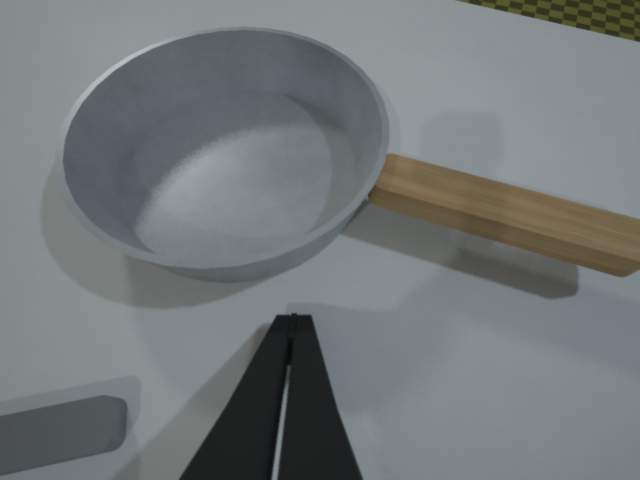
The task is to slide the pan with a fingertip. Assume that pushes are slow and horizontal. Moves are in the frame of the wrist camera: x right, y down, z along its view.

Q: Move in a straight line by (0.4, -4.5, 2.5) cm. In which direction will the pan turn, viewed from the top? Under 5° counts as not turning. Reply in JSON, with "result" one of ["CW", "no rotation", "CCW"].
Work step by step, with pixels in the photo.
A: The push goes from (294, 325) to (306, 225).
In the photo, it goes mostly up.
The center of mass is at (252, 161). Projected to the push's height, it's at (254, 169).
The push's line passes right of the center of mass.
Pushing up, right of the center of mass, turns it counterclockwise.
Answer: {"result": "CCW"}
